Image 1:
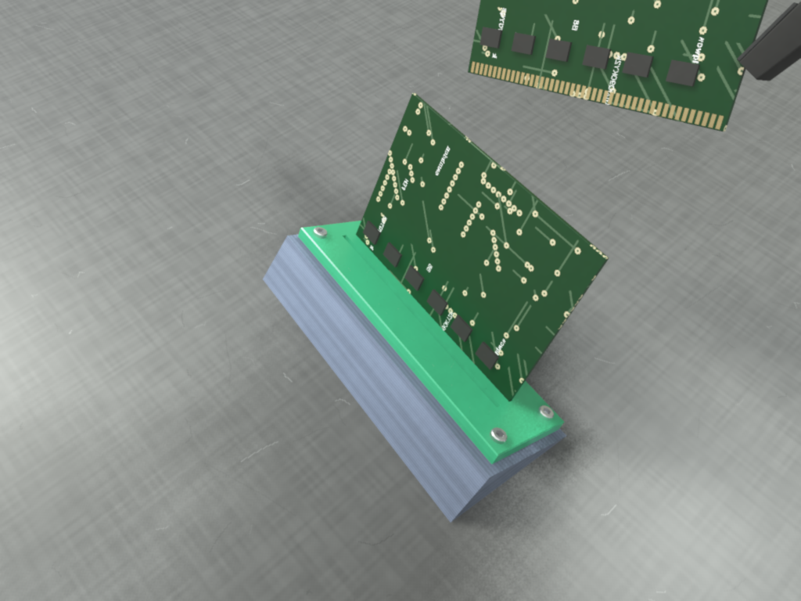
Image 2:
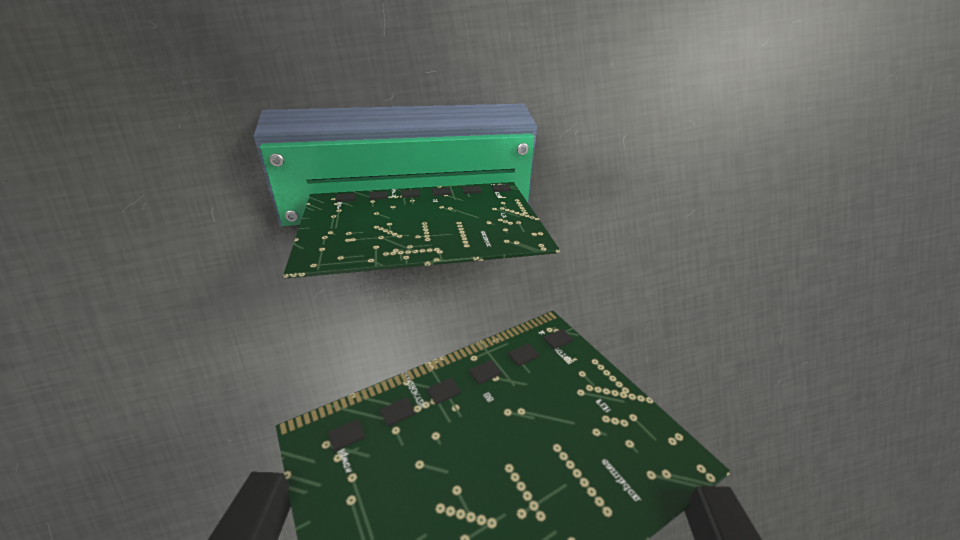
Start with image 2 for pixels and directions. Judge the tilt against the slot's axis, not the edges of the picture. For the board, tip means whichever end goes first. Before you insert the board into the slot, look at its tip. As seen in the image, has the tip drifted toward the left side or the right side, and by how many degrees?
The left side, 18.7 degrees
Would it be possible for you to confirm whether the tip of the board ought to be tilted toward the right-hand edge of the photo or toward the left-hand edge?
It ought to be tilted toward the right-hand edge.
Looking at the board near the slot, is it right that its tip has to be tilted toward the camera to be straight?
No
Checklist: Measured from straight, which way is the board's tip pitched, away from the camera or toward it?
The tip is pitched 1.6° toward the camera.
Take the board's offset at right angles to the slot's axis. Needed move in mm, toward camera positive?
26 mm
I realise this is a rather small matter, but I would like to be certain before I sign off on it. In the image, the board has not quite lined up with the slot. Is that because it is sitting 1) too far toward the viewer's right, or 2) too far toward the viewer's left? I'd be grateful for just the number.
2
